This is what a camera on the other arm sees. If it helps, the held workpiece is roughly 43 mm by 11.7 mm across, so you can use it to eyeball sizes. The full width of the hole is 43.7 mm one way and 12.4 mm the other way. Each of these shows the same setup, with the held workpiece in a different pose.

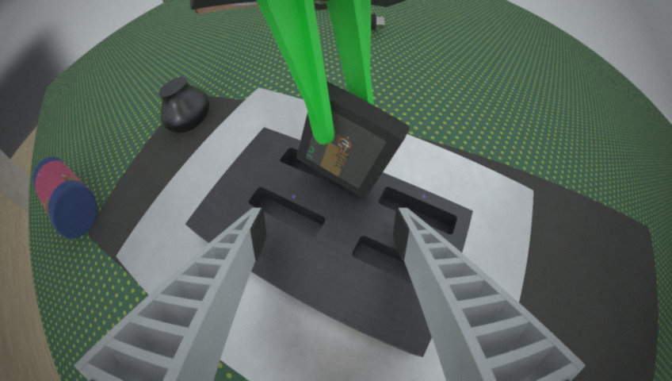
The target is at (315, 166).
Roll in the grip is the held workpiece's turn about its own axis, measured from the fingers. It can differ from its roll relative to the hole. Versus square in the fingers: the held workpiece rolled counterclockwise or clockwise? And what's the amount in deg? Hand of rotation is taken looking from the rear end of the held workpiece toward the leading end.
counterclockwise, 27°

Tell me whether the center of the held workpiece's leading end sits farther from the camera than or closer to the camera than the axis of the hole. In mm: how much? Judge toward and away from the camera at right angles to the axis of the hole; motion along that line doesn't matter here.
closer, 9.5 mm

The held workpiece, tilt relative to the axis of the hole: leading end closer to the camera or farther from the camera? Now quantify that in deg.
closer, 1°

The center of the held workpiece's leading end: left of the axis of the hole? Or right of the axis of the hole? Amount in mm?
right, 10.5 mm

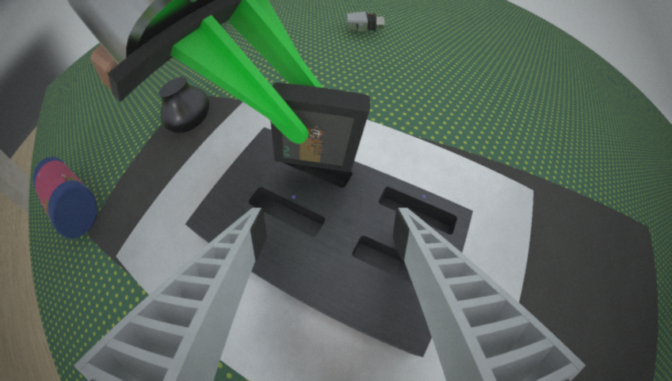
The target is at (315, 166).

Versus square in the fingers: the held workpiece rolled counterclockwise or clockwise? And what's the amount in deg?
counterclockwise, 22°

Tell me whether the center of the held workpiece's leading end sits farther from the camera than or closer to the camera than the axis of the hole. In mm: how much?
0.0 mm

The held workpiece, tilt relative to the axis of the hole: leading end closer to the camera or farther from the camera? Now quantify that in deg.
farther, 3°

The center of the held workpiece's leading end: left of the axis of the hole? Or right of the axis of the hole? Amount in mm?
0.0 mm
